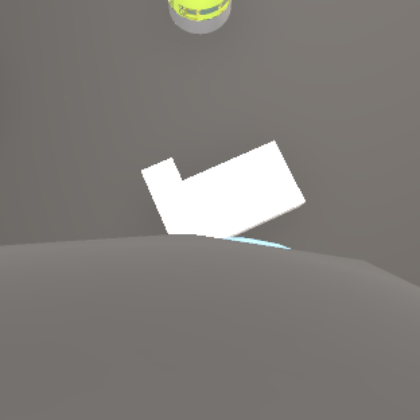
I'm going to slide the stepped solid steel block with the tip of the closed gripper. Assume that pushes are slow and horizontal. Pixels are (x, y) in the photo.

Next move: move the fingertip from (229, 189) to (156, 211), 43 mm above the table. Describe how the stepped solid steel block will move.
It slides along with almost no turn.
